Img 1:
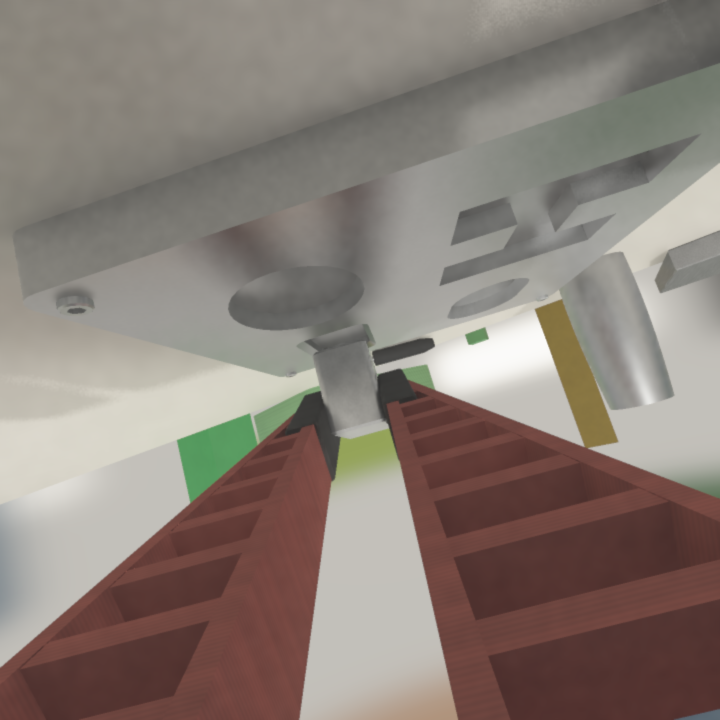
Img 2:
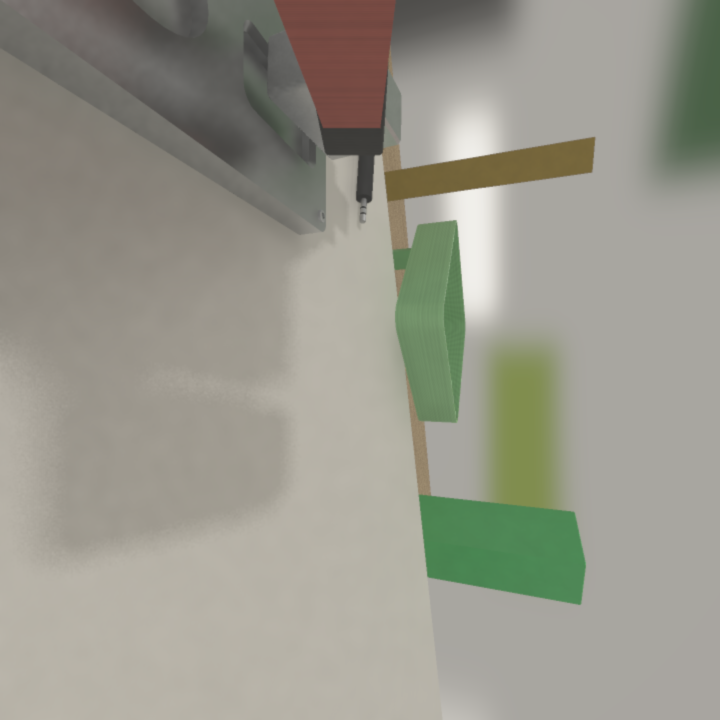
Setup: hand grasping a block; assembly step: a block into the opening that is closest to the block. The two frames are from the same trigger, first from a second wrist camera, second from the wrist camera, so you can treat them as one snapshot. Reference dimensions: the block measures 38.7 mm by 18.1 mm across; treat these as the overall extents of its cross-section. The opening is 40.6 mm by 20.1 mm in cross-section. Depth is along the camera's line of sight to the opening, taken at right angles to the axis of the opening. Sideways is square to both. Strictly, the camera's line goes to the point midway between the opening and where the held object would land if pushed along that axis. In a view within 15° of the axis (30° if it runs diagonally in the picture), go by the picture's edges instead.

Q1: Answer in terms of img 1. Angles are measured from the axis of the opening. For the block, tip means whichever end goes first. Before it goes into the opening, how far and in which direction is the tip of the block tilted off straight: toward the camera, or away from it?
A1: 5° away from the camera
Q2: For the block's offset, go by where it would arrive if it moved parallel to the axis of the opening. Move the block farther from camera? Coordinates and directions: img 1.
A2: No
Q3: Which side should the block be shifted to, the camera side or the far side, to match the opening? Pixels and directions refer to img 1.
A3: The camera side, 2.9 mm.
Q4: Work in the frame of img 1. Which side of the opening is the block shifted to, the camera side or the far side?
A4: The far side, 2.9 mm.
